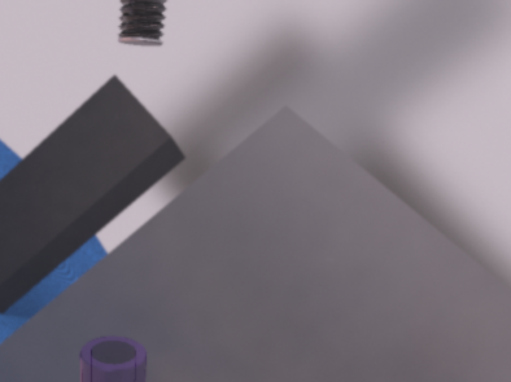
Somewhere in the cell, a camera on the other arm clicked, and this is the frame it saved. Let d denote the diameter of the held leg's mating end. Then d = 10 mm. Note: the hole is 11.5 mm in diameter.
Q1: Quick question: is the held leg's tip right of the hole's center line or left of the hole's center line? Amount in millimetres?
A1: right, 4.2 mm

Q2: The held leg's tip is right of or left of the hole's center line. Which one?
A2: right

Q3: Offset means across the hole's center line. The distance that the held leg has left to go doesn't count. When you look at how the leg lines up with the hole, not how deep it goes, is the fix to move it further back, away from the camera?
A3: No

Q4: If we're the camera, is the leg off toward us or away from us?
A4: away from us

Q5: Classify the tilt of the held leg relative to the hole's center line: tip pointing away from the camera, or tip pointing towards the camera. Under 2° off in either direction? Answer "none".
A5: towards

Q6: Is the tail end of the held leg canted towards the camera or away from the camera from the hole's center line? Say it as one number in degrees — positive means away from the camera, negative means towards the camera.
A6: 5

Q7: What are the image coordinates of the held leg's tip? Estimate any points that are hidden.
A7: (140, 43)

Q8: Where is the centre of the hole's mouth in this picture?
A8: (113, 351)

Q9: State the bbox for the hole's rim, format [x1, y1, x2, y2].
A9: [90, 340, 136, 364]

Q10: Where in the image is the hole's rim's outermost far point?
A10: (114, 340)

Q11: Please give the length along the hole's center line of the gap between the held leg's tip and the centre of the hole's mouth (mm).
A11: 69.9 mm

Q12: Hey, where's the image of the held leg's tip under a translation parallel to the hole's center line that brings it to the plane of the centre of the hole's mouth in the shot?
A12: (130, 332)

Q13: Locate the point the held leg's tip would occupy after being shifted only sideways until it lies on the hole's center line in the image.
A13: (119, 43)

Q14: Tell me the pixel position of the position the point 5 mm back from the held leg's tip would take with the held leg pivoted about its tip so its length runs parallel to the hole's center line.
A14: (141, 16)
